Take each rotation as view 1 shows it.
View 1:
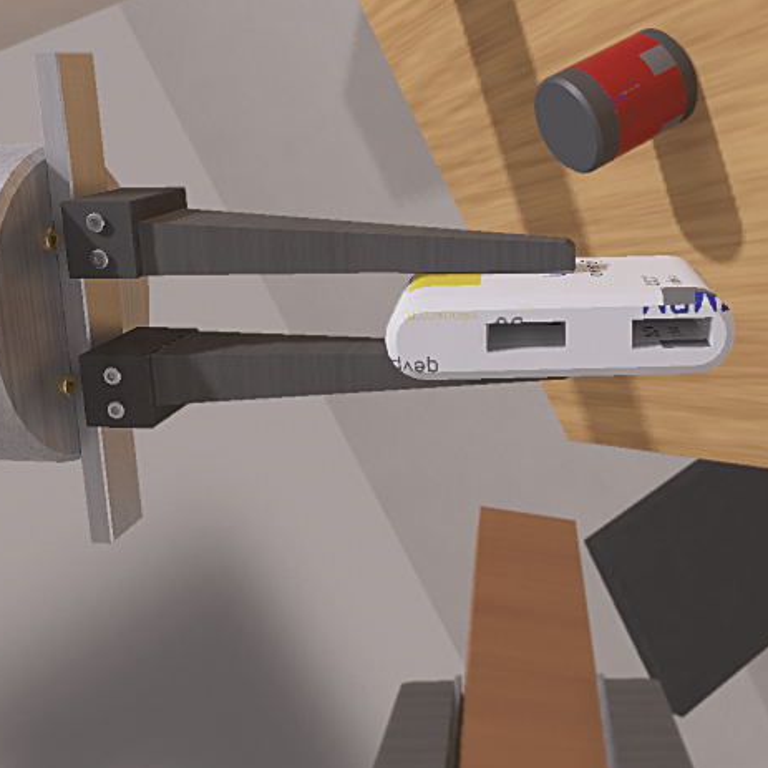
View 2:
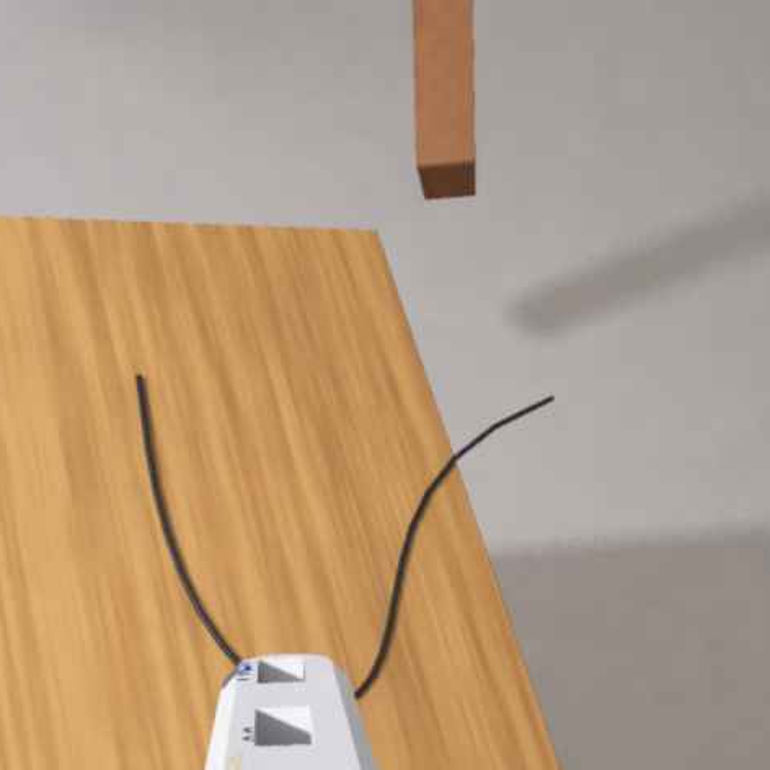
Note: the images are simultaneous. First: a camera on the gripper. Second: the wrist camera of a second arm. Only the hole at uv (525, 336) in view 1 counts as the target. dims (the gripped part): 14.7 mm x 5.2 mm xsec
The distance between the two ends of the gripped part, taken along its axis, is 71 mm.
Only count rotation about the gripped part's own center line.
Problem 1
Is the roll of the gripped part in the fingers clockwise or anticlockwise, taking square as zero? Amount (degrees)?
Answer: Clockwise, 10 degrees
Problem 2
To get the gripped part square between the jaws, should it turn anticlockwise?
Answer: Yes
